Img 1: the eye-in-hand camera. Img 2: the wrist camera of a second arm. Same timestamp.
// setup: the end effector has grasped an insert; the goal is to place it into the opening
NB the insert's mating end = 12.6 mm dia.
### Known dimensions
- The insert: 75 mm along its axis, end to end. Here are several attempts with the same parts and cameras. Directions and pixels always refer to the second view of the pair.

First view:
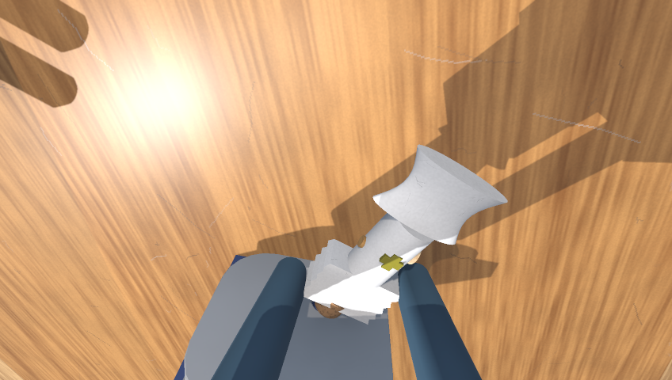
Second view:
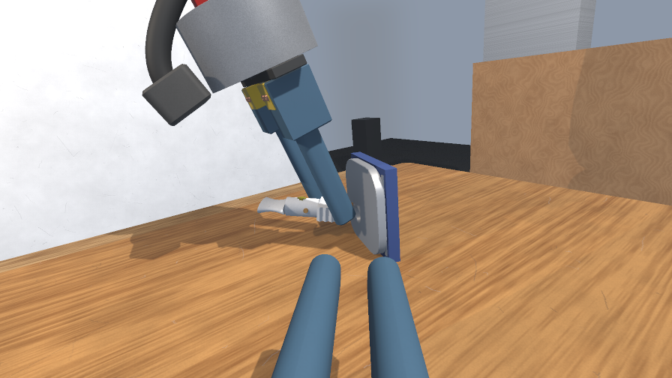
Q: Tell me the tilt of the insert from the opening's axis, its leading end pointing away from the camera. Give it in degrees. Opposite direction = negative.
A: -17

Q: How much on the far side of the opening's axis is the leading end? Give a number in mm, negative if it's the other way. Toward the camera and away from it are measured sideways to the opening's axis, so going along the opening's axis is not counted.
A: -2

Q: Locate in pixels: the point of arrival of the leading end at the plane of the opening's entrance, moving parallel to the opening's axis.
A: [357, 209]

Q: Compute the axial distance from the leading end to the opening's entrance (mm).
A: 4 mm

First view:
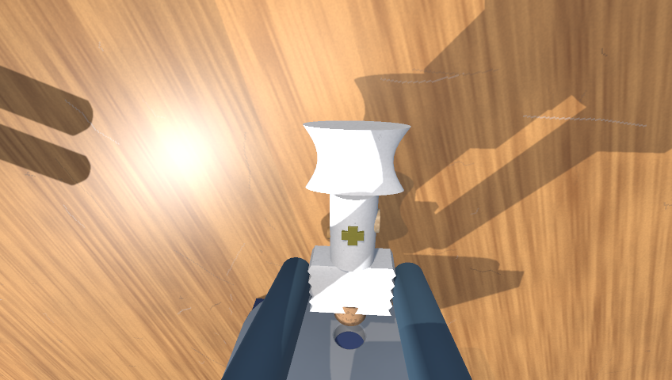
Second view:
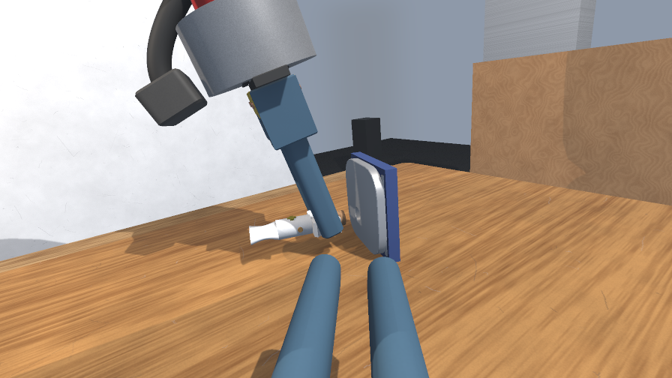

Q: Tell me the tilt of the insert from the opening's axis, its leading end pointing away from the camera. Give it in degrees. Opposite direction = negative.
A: 0

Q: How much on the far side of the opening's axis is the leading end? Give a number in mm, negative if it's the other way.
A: 0

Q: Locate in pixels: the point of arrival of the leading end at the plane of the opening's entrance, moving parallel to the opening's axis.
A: [357, 214]

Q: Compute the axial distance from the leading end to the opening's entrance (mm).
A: 12 mm
